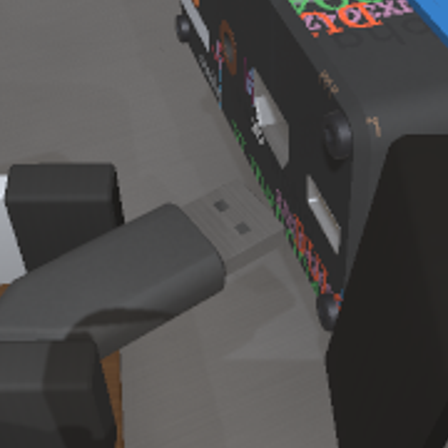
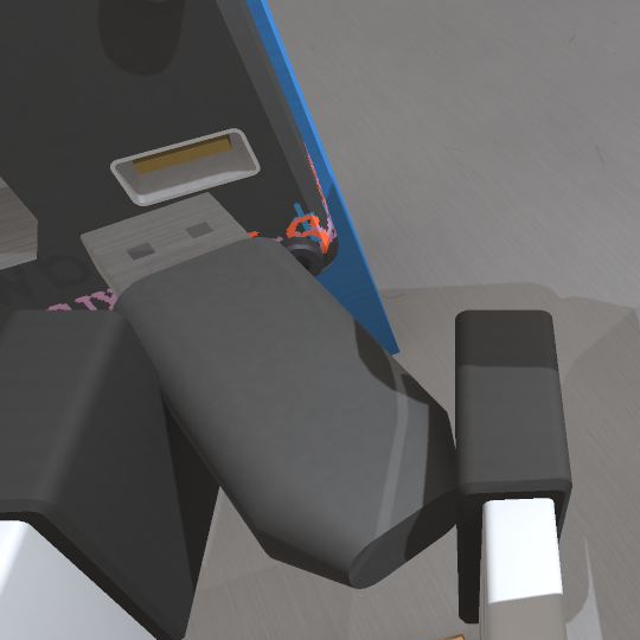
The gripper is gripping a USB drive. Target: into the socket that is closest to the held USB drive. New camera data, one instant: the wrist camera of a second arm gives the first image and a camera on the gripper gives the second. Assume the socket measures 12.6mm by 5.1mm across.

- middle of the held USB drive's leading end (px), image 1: [260, 210]
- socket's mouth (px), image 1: [322, 214]
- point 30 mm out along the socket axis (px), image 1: [129, 259]
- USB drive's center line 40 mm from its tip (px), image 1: [26, 336]
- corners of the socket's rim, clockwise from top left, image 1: [308, 176], [338, 228], [337, 253], [308, 200]
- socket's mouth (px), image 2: [188, 167]
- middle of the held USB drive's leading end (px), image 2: [154, 230]
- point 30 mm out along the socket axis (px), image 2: [218, 373]
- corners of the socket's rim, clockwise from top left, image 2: [112, 164], [238, 130], [257, 170], [139, 204]
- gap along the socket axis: 8.6 mm
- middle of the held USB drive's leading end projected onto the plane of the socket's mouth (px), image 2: [149, 180]
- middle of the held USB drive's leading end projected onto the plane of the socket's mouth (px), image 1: [313, 198]
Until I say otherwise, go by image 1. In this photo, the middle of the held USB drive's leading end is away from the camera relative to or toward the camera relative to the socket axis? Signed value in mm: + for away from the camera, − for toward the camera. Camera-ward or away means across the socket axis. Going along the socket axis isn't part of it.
+3.0
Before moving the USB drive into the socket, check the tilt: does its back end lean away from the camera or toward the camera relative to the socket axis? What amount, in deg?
toward, 14 deg
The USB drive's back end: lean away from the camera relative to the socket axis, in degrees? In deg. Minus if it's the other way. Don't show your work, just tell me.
-14
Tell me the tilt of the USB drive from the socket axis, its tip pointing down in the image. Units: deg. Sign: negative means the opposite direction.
-14
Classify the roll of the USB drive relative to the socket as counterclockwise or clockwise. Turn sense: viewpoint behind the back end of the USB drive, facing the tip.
clockwise
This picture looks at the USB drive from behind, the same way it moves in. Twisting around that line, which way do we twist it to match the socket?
Counterclockwise.
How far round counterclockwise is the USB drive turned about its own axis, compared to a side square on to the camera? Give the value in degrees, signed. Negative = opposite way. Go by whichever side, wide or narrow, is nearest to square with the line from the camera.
+32
